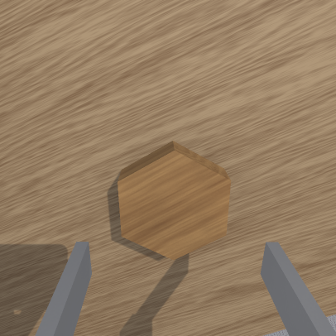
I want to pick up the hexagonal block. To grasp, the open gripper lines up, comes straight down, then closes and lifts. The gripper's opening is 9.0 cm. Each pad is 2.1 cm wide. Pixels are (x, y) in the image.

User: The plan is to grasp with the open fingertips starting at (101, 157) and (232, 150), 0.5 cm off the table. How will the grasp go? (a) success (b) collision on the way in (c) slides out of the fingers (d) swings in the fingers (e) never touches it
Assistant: c
